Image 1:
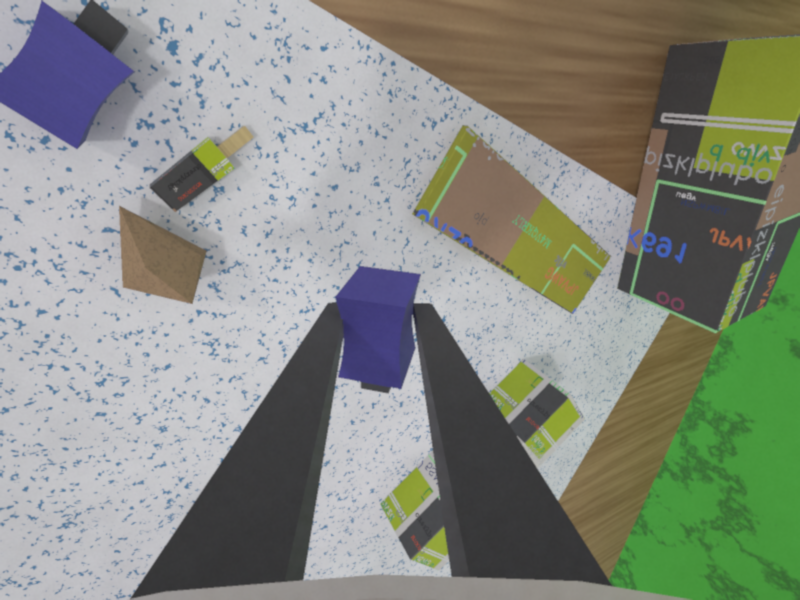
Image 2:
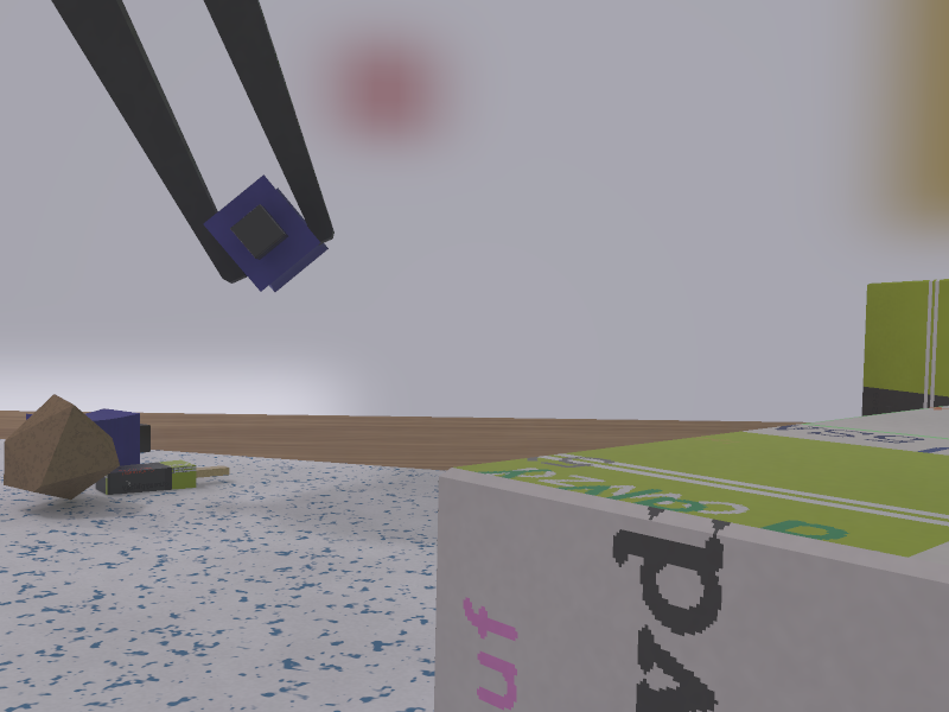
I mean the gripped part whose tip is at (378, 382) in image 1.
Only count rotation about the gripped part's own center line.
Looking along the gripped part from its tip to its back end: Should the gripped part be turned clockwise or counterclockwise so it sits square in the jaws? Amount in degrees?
Clockwise, 15°
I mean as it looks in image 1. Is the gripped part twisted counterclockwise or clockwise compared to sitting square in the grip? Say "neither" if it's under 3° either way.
Clockwise
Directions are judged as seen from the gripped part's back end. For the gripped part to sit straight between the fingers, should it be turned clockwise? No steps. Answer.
No
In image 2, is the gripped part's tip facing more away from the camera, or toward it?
Toward
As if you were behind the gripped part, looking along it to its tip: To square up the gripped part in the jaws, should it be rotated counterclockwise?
Yes
